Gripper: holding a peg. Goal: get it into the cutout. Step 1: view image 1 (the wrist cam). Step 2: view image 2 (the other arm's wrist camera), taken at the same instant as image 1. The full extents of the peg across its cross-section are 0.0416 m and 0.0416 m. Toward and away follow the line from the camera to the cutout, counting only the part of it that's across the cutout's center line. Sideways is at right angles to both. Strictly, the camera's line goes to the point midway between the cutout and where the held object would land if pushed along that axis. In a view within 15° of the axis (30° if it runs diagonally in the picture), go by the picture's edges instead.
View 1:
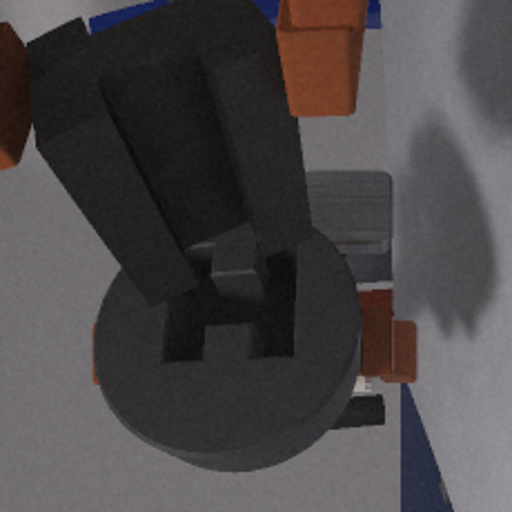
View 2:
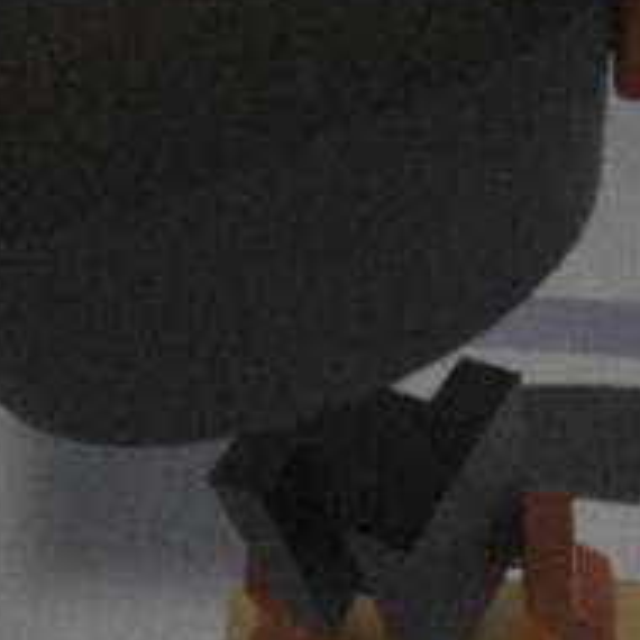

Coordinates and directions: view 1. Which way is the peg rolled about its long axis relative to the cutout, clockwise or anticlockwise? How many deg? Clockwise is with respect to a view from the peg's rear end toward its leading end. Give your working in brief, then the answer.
Across its leading end, its midline runs from [131, 247] to [283, 182]
Matched to the cutout, that would run from [131, 222] to [288, 207]
So it's rolled about 24° anticlockwise
So: anticlockwise, 24°
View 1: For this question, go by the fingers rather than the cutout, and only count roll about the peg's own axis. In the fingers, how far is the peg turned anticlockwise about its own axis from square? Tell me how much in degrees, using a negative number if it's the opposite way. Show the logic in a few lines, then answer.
Across its leading end, its midline runs from [131, 247] to [283, 182]
Square in the fingers, that would run from [131, 222] to [288, 207]
So it's rolled about 24° anticlockwise
So: 24
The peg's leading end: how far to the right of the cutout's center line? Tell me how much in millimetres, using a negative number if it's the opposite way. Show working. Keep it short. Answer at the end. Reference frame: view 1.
Leading end at [206, 212], cutout at [230, 297]
Gap along the axis ≈ 45.9 mm
Pushed straight in, it lands at [242, 289]
Its miss has a component of 13.8 px to the right
Scale that way ≈ 3.06 px/mm
Offset = 13.8 / 3.06 = 4.5 mm
So: 4.5
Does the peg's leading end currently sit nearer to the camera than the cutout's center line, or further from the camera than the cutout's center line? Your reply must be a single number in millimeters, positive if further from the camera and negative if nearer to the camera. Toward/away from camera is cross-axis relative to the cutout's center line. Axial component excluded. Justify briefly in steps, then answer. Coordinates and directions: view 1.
View 1: leading end at [206, 212], cutout at [230, 297]
View 2: leading end at [363, 421], cutout at [278, 216]
Let g be the gap along the axis, d the offset away from view 1's camera, and s the offset to the right in view 1
s ≈ 4.5 mm
In view 1 it looks 22.9 mm out along the axis: 0.49 g + 0.87 d - 0.02 s = 22.9
In view 2 it looks 39.0 mm out along the axis: 0.8 g + 0.4 d + 0.45 s = 39.0
Solving: g = 45.9 mm, d = 0.5 mm
So: 0.5
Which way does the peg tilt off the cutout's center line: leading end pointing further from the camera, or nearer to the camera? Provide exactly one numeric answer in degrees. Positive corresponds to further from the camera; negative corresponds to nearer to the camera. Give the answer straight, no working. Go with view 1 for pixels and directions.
-4
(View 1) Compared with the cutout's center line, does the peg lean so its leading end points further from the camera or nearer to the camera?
nearer
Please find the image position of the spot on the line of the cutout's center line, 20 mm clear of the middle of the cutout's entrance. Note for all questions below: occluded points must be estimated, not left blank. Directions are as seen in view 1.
[215, 268]
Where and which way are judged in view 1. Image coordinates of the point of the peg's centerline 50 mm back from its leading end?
[146, 60]
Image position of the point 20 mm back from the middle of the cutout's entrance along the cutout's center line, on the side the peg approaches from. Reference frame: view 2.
[310, 313]
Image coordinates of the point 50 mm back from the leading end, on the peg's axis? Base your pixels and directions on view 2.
[404, 562]
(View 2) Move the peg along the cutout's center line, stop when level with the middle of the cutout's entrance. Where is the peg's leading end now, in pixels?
[302, 225]
